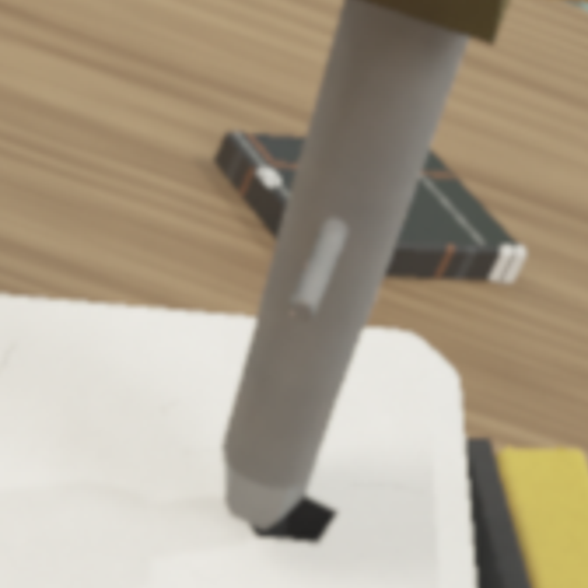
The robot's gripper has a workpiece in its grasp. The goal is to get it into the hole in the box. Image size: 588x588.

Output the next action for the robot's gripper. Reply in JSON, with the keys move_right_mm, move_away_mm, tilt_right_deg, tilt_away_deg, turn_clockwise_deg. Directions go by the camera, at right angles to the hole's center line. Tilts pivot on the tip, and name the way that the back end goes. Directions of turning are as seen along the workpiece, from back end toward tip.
{"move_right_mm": 1.7, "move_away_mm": 0.2, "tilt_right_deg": -9, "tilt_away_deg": 15, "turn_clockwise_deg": -12}
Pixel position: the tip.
x=254, y=505
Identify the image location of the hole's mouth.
x=288, y=515
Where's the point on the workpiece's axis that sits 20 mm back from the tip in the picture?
x=345, y=219
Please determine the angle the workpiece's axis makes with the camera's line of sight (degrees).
42.2
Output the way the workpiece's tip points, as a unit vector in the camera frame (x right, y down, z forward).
[-0.14, 0.79, 0.59]
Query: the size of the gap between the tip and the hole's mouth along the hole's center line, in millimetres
1
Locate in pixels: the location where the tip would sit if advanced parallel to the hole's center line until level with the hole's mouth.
x=253, y=515
